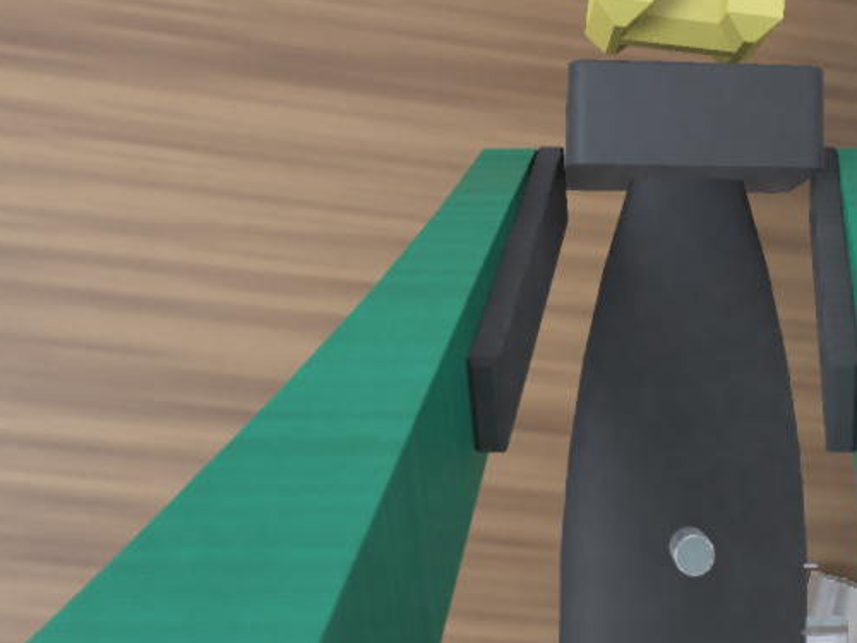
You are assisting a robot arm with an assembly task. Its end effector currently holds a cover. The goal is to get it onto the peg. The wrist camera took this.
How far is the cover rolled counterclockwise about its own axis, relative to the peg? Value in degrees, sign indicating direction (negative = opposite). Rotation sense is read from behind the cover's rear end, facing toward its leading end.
2

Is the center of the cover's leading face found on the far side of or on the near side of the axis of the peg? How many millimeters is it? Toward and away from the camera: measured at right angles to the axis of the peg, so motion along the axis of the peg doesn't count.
far side, 1 mm

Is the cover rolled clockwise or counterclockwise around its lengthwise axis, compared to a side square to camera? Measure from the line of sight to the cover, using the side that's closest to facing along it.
clockwise

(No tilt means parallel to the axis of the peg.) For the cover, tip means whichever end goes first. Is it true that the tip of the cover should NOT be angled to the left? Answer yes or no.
yes

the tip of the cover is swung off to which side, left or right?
left

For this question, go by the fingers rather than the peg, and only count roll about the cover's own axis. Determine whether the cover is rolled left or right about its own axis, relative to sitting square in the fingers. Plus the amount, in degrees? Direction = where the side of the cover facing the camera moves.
right, 8 deg

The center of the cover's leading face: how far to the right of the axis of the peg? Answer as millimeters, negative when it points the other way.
1

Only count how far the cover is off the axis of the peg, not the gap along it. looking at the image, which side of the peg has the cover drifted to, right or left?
right

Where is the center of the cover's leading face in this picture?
[687, 84]

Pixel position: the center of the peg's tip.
[677, 48]

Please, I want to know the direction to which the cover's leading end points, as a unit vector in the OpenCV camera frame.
[0.00, -0.99, 0.10]

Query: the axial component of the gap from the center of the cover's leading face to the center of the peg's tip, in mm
3 mm

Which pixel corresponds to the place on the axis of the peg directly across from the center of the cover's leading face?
[674, 80]

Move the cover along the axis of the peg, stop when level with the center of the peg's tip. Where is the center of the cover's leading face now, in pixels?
[690, 51]

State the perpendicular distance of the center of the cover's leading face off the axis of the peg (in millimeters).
2 mm
